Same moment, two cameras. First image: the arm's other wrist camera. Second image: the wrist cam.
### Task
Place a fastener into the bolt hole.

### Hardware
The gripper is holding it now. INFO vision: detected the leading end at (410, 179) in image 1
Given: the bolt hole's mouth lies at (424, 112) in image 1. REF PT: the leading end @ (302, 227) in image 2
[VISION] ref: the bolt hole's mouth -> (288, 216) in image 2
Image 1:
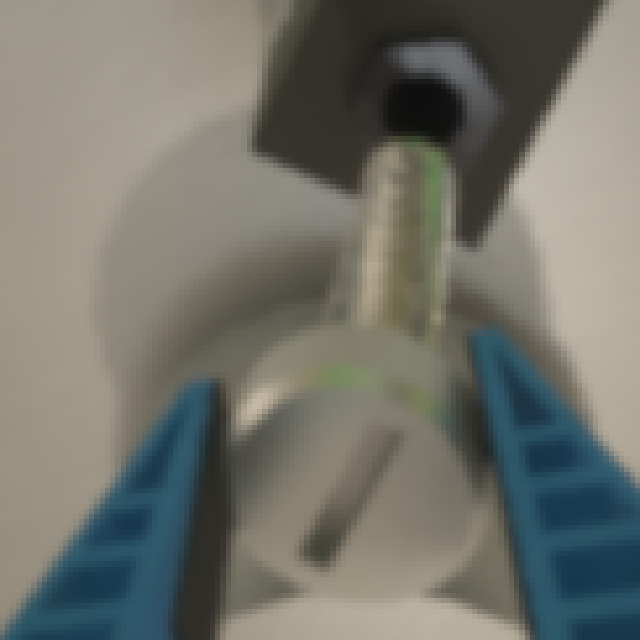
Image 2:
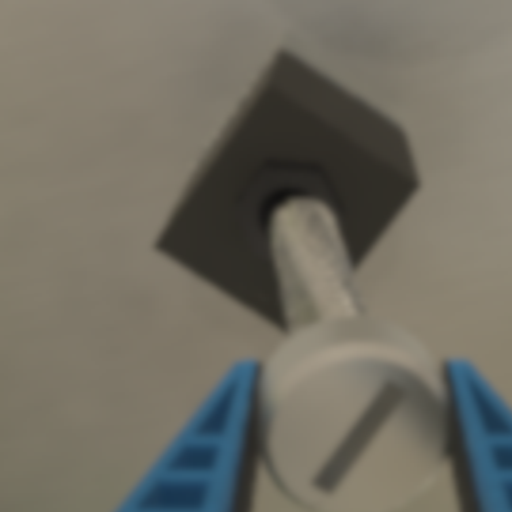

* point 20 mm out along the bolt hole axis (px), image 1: (434, 161)
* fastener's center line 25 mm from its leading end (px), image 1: (393, 264)
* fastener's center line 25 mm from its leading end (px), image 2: (317, 283)
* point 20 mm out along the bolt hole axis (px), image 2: (282, 254)
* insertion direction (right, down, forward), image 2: [0.05, -0.21, 0.98]
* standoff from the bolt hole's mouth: 15.7 mm
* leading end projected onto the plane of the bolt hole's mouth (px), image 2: (305, 199)
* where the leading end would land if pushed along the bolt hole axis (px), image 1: (403, 139)

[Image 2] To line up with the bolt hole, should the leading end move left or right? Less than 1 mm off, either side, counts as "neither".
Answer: left

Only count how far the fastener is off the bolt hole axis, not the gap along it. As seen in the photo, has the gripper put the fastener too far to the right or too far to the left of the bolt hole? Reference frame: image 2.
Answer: It has put it too far to the right.

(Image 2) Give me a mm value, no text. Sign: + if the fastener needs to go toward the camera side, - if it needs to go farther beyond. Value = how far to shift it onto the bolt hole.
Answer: -4.1

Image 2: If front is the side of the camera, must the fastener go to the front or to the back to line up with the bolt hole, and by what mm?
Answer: To the back, 4.1 mm.

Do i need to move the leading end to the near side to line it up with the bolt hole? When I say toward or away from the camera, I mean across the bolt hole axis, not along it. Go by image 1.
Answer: yes

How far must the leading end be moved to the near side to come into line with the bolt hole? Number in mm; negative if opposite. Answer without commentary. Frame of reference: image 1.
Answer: 3.6

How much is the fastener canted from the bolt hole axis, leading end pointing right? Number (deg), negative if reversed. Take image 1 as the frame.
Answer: 8

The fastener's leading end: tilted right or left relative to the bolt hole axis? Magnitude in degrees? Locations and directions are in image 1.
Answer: right, 8 deg
